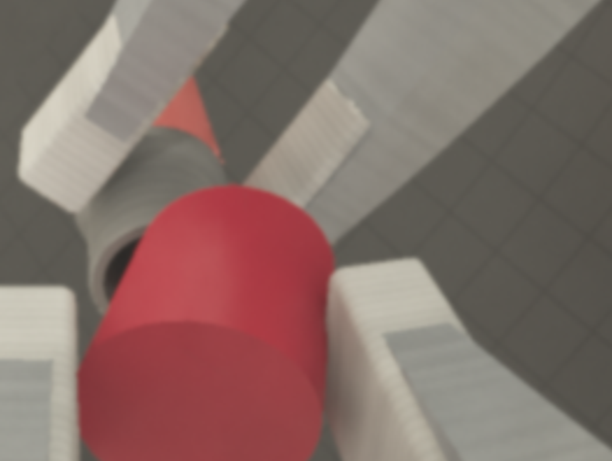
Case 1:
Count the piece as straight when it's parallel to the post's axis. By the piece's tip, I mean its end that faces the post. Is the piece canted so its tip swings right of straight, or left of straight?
Right
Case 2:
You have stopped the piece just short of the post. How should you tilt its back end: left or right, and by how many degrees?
Right, 15.8°
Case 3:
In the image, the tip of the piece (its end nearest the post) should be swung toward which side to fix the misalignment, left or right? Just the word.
left
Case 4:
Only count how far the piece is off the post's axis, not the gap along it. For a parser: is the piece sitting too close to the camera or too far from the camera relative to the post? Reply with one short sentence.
It is too close to the camera.
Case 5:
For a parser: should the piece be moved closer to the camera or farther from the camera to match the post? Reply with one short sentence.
It should be moved farther from the camera.
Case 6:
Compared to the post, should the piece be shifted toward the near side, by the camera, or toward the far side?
Toward the far side, 2 mm.
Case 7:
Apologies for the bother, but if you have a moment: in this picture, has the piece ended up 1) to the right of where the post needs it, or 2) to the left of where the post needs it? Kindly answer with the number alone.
1
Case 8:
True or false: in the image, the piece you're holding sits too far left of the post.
False
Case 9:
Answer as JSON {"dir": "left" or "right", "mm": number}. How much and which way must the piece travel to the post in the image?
{"dir": "left", "mm": 9}
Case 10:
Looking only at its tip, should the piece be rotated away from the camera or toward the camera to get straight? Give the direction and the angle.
Toward the camera, 4.2°
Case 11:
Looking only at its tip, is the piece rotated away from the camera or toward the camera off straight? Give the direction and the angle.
Away from the camera, 4.2°
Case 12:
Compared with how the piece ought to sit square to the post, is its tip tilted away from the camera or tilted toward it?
Away from the camera
